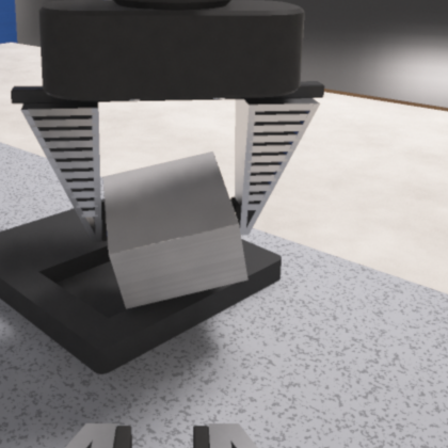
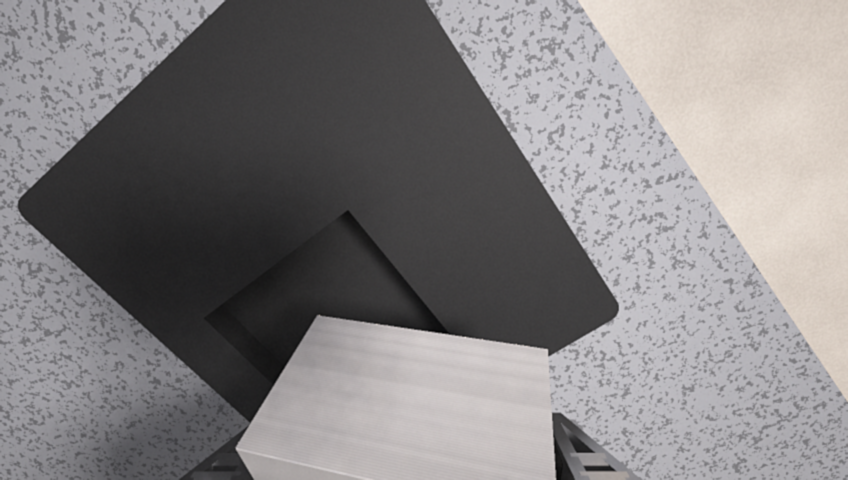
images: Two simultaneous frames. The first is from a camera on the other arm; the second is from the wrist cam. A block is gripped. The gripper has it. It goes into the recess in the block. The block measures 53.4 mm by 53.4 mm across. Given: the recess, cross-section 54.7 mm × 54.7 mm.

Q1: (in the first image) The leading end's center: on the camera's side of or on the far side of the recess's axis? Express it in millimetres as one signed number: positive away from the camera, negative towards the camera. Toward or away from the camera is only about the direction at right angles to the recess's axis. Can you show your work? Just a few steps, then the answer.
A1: The first image: leading end at (178, 252), recess at (118, 273)
The second image: leading end at (428, 399), recess at (336, 335)
Let g be the gap along the axis, d the offset away from the first image's camera, and s the offset to the right in the first image
s ≈ 27.8 mm
In the first image it looks 8.6 mm out along the axis: 0.88 g + 0.47 d - 0.02 s = 8.6
In the second image it looks 7.7 mm out along the axis: 0.57 g - 0.78 d - 0.26 s = 7.7
Solving: g = 14.8 mm, d = -8.3 mm
So: -8.3
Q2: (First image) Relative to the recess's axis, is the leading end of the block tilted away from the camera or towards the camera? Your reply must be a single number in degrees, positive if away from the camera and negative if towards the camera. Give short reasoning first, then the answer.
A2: If it were straight, the block would be seen about 63° from end-on
It's seen about 47° from end-on
Its back end leans 63 - 47 = 16° towards the camera, so its leading end points away from the camera
So: 16
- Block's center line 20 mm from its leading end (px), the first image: (170, 219)
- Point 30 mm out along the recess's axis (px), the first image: (117, 215)
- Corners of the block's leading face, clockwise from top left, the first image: (117, 227), (222, 203), (248, 280), (126, 309)
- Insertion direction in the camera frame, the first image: [-0.01, 0.96, 0.27]
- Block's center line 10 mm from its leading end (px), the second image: (420, 436)
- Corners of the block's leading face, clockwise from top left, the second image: (317, 314), (547, 348), (519, 469), (349, 434)
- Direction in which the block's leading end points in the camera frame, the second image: [0.21, -0.55, 0.80]
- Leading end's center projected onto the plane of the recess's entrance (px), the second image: (427, 364)
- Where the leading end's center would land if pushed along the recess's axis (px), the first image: (177, 281)
